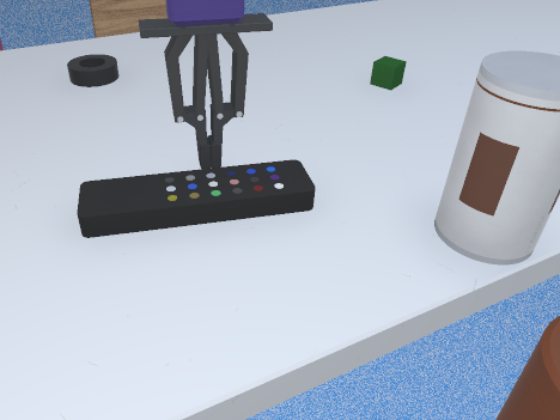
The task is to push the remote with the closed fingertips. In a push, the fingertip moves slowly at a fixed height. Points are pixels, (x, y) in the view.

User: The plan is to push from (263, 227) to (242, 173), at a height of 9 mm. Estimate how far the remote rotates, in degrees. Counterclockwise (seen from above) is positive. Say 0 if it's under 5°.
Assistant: 32
